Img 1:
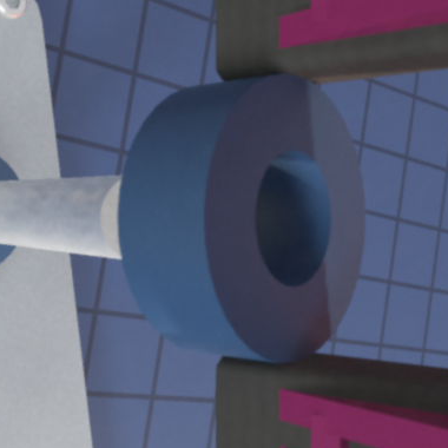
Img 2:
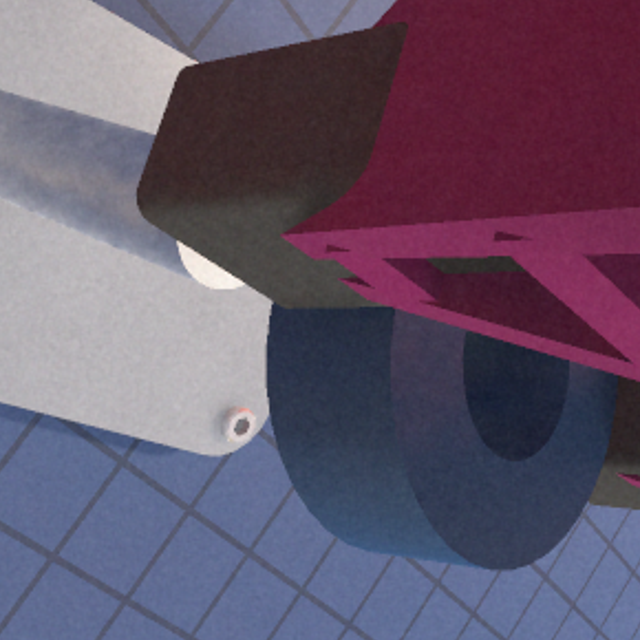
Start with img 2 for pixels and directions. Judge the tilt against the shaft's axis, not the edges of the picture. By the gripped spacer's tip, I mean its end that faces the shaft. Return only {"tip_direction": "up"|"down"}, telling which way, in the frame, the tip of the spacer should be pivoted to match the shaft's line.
{"tip_direction": "up"}
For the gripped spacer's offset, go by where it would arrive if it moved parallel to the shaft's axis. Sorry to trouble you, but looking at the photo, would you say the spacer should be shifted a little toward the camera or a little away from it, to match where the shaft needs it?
away
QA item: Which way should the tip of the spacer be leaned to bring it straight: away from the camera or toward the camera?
The tip should be leaned 1.7° away from the camera.
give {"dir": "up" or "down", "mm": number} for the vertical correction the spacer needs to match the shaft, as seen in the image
{"dir": "up", "mm": 4}
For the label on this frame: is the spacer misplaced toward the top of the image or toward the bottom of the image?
Bottom
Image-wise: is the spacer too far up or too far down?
Too far down
